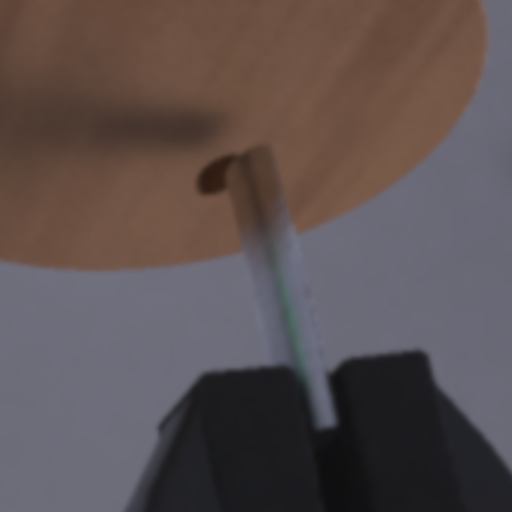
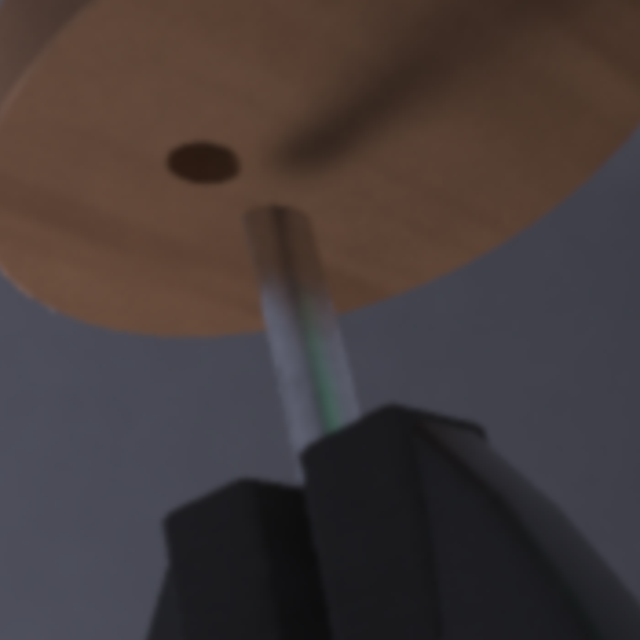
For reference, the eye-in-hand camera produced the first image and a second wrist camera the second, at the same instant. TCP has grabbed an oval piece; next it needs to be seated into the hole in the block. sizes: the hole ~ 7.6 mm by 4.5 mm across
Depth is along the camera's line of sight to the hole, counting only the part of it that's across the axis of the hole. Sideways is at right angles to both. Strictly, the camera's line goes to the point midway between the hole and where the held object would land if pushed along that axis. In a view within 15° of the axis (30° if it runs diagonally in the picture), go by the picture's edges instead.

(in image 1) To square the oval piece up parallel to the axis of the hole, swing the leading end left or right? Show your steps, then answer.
Leading end at (249, 165)
20 mm back along its center line: (298, 373)
If it were straight, that would be at (281, 374)
The difference has a component of 17.2 px right
At about 12.07 px/mm, that's 17.2 / 12.07 = 1.4 mm
Its tail end leans asin(1.4 / 20) = 4° that way, so its leading end points left
So: right
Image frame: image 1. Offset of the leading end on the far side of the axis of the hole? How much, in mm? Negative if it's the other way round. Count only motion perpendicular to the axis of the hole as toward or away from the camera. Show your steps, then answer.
Image 1: leading end at (249, 165), hole at (220, 175)
Image 2: leading end at (277, 221), hole at (204, 163)
Let g be the gap along the axis, d the offset away from image 1's camera, and s the offset to the right in image 1
s ≈ 2.9 mm
In image 1 it looks -0.4 mm out along the axis: 0.87 g + 0.49 d - 0.01 s = -0.4
In image 2 it looks 3.9 mm across the axis (right is positive): -0.84 d - 0.55 s = 3.9
Solving: g = 3.3 mm, d = -6.5 mm
So: -6.5
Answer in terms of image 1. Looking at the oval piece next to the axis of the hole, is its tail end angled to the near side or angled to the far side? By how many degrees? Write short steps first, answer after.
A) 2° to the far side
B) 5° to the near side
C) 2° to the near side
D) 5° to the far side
Leading end at (249, 165)
20 mm back along its center line: (298, 373)
If it were straight, that would be at (281, 374)
The difference has a component of 2.7 px to the far side
At about 4.24 px/mm, that's 2.7 / 4.24 = 0.6 mm
Its tail end leans asin(0.6 / 20) = 2° that way, so its leading end points to the near side
So: A
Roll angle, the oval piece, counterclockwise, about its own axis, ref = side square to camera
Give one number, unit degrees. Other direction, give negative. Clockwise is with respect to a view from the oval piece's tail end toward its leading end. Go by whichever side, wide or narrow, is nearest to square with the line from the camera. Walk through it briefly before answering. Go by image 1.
Across its leading end, its midline runs from (229, 166) to (269, 164)
Square to the camera, that would run from (228, 171) to (270, 159)
So it's rolled about 27° clockwise
So: -27
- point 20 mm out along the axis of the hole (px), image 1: (247, 371)
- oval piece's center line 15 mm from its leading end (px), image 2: (320, 402)
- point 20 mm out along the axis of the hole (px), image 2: (277, 402)
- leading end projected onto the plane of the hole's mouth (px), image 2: (265, 186)
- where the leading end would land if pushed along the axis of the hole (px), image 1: (244, 134)
